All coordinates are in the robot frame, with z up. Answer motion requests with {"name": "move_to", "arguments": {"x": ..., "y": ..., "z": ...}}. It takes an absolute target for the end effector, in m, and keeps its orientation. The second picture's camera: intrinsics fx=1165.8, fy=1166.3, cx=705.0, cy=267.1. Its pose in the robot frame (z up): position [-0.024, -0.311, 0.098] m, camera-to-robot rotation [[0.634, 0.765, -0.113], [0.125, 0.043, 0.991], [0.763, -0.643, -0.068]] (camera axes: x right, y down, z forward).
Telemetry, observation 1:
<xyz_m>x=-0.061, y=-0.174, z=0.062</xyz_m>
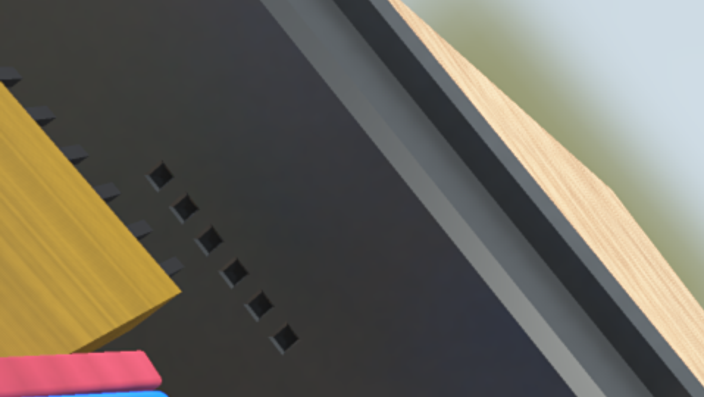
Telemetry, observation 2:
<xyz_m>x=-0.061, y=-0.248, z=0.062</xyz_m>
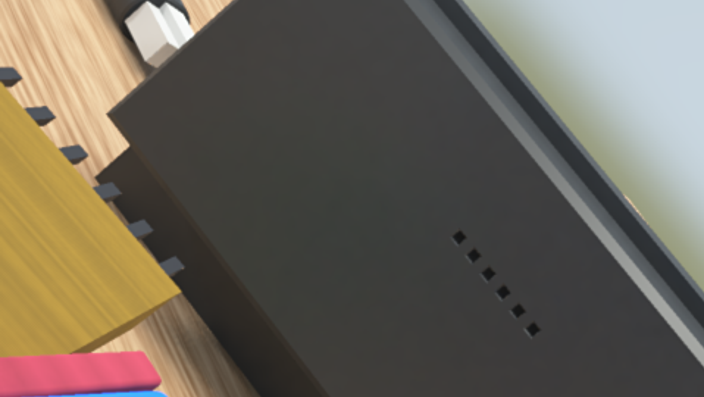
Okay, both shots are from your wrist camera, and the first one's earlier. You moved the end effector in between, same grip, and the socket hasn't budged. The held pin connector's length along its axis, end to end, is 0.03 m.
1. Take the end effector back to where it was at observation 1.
{"name": "move_to", "arguments": {"x": -0.061, "y": -0.174, "z": 0.062}}
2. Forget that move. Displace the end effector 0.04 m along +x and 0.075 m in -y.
{"name": "move_to", "arguments": {"x": -0.021, "y": -0.323, "z": 0.062}}
